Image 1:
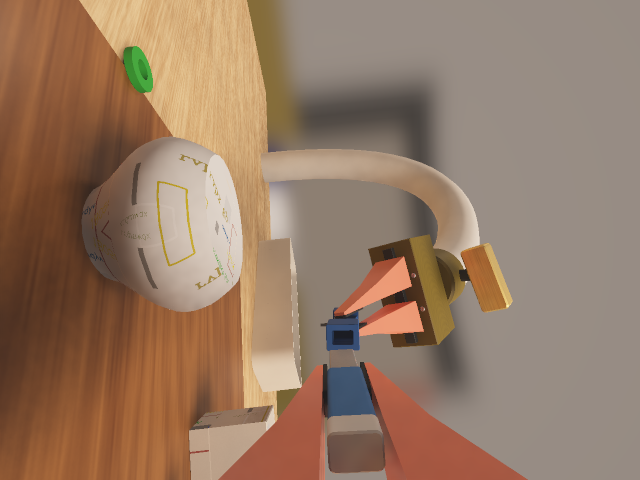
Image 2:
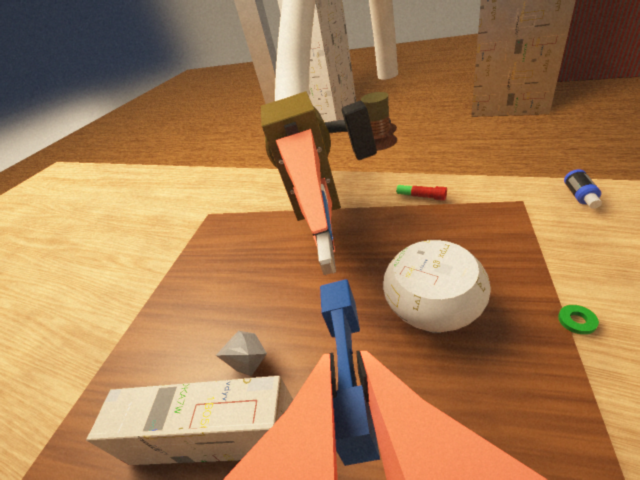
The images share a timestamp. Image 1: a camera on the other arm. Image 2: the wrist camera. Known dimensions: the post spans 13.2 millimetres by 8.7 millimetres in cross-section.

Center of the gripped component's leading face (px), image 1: [342, 337]
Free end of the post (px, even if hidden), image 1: [341, 356]
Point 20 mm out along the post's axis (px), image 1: [340, 347]
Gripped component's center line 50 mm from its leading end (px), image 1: [345, 323]
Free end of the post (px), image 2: [327, 268]
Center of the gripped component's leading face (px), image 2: [338, 295]
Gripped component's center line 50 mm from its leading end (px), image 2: [346, 369]
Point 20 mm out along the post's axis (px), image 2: [330, 291]
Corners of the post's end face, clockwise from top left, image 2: [320, 264], [330, 261], [334, 273], [325, 275]
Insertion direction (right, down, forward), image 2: [-0.06, -0.62, 0.78]
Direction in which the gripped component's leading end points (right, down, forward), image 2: [-0.04, -0.56, 0.83]
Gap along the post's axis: 26 mm
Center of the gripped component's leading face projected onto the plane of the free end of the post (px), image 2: [333, 265]
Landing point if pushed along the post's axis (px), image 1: [344, 348]
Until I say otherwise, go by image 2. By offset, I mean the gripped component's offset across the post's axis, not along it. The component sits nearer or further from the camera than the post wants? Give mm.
Nearer, 3 mm.
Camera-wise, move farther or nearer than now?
Farther
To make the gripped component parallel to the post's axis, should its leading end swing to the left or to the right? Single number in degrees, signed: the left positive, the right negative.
1
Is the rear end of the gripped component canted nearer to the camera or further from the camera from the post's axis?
Nearer
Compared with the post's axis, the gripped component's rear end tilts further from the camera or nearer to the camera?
Nearer
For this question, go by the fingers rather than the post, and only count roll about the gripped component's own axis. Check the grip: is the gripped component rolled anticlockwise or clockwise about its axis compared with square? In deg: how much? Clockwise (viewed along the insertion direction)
Anticlockwise, 12 deg
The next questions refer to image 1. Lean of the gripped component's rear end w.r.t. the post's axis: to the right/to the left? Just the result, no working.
Right
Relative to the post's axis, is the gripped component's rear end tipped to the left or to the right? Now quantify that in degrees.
Right, 5 deg
